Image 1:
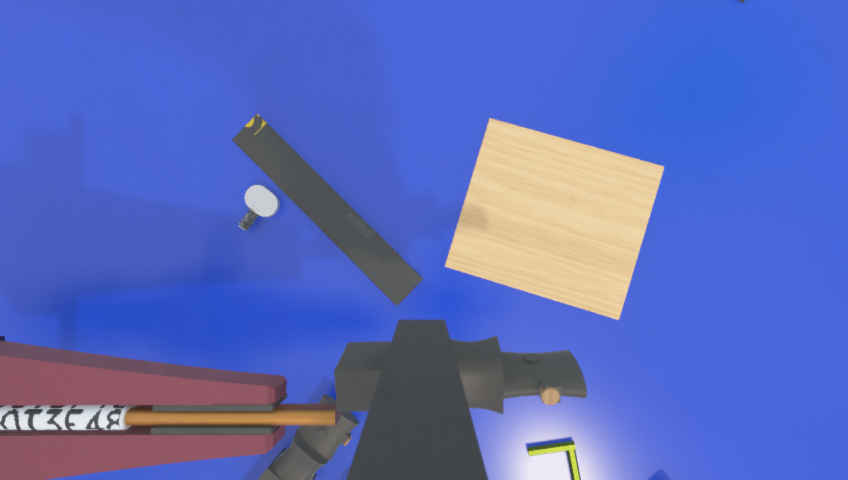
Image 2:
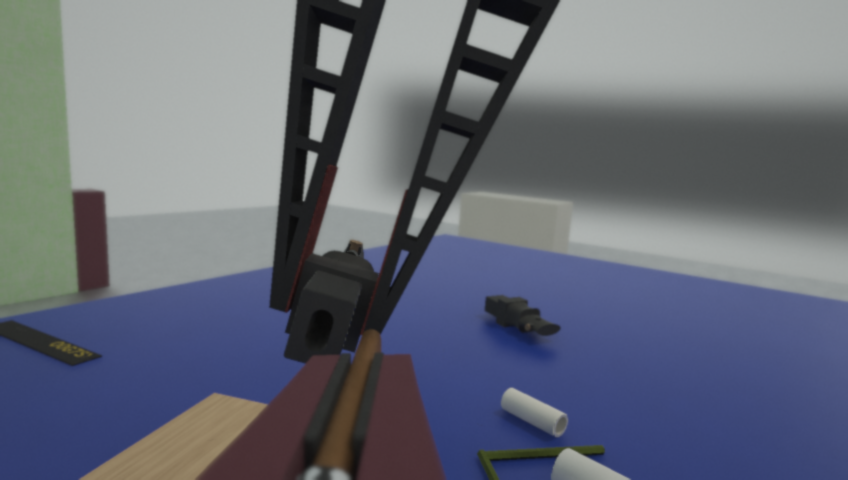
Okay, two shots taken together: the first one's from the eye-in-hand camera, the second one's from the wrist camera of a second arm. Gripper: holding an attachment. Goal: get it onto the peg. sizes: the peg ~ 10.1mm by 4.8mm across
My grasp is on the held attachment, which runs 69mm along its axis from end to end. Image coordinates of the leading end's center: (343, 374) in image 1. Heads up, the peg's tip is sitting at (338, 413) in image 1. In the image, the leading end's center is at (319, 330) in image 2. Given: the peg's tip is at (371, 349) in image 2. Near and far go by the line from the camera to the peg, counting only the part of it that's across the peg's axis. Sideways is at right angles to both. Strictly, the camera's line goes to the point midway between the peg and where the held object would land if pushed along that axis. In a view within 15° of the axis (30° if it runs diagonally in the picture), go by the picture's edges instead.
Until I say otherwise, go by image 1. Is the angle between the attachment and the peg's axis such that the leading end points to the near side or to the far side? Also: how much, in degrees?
far side, 3.6°
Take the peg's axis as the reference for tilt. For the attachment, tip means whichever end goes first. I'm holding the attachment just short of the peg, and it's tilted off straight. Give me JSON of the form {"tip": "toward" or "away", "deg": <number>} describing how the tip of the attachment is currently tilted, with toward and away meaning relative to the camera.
{"tip": "away", "deg": 3.6}
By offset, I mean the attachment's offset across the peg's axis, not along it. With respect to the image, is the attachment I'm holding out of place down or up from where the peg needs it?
up
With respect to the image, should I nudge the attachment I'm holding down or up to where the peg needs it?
down
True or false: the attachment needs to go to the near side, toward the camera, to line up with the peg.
False
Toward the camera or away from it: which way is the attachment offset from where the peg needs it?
Toward
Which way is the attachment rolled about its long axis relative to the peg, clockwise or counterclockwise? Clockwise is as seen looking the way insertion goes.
counterclockwise
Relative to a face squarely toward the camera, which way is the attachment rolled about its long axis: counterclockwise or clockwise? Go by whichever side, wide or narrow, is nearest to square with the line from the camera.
counterclockwise
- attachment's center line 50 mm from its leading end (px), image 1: (508, 373)
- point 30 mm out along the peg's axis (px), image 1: (434, 413)
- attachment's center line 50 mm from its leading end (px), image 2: (343, 281)
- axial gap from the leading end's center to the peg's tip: 2.1 mm
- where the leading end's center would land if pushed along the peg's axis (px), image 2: (317, 333)
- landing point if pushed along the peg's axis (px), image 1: (336, 374)
